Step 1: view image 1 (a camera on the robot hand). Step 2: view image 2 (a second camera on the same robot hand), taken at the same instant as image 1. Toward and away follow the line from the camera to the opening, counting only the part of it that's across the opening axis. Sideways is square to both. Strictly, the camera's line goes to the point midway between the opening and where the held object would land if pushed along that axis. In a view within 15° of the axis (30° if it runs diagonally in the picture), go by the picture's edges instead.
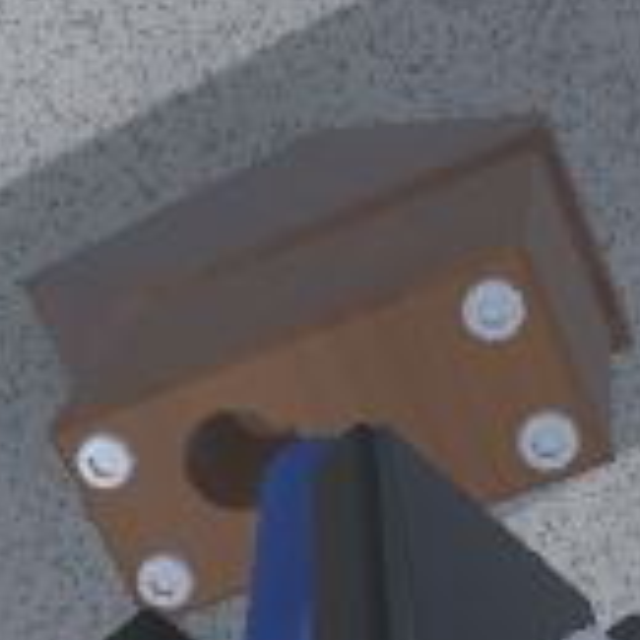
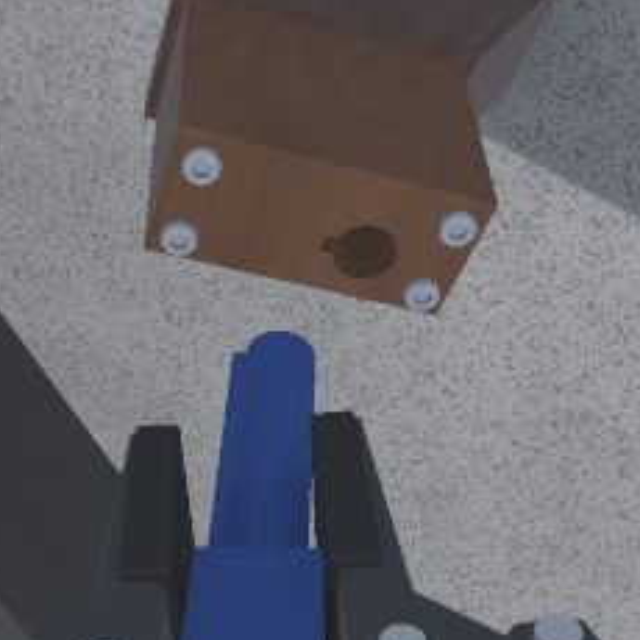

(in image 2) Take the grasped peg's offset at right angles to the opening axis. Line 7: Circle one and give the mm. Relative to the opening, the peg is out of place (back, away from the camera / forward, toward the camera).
Forward, toward the camera, 3.9 mm
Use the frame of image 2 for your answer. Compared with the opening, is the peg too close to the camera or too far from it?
Too close
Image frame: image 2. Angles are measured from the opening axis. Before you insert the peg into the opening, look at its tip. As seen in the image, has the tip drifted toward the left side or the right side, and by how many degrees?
The right side, 4 degrees
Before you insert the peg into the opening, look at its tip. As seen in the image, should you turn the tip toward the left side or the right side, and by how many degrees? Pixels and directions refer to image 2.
The left side, 4 degrees
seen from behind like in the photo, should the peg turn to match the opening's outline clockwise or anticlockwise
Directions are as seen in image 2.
clockwise
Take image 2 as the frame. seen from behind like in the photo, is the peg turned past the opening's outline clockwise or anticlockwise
anticlockwise
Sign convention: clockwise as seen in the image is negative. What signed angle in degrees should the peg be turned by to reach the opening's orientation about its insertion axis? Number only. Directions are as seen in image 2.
-20
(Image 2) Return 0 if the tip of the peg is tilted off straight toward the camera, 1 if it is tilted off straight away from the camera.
1
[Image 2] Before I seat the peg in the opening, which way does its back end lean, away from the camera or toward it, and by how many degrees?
Toward the camera, by 5 degrees.
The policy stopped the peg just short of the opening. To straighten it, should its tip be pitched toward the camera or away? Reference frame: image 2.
Its tip should be pitched toward the camera.
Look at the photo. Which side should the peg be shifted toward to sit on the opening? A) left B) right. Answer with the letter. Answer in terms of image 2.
B
